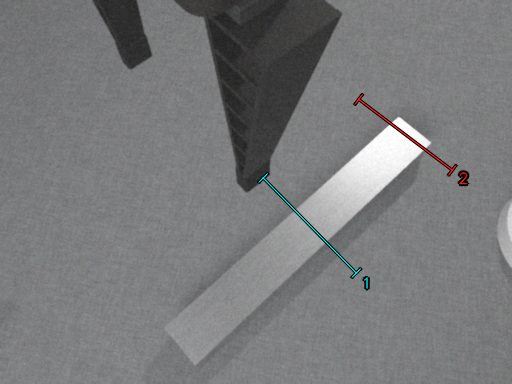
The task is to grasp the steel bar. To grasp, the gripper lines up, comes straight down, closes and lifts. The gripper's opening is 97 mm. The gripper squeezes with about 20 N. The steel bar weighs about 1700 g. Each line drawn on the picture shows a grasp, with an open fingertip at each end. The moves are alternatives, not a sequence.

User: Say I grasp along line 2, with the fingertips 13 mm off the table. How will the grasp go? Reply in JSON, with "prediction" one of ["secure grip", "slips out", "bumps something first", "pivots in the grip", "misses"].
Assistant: {"prediction": "pivots in the grip"}

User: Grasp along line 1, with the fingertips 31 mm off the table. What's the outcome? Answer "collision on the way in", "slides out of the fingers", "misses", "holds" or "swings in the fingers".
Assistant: misses

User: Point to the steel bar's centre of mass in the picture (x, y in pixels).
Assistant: (306, 234)
